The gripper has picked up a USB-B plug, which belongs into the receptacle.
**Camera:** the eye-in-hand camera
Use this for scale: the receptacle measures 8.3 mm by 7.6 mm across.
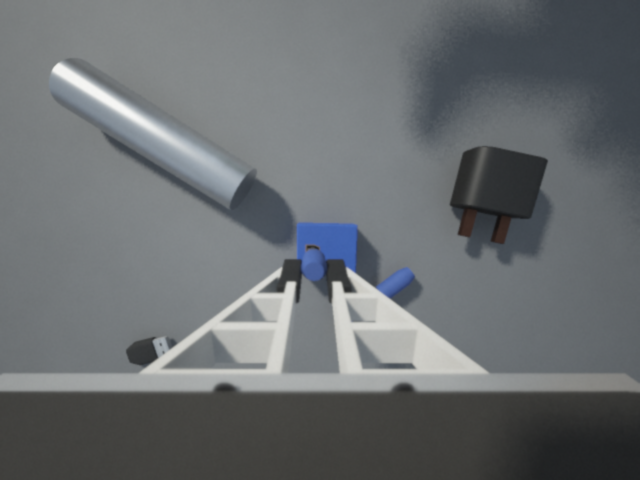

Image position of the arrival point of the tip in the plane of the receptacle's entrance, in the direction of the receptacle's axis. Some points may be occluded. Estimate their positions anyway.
(313, 252)
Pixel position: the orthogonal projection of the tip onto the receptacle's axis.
(312, 255)
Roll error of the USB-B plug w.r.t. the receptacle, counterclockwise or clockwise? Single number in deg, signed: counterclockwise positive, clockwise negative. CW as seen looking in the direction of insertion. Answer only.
1
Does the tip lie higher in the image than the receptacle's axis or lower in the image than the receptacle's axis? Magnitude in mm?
0.0 mm
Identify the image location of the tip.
(314, 255)
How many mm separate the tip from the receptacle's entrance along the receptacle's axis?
Unclear when looking along the axis: about 8 to 26 mm. A look from the side would settle it.
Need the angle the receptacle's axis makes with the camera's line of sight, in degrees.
10
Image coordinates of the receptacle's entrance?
(312, 252)
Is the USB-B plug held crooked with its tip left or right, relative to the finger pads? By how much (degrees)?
0 degrees
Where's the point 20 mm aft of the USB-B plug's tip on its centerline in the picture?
(314, 263)
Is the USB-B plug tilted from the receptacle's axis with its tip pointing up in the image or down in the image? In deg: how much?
0 degrees
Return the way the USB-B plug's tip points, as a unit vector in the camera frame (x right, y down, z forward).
[0.00, -0.13, 0.99]
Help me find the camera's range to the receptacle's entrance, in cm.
16.2 cm
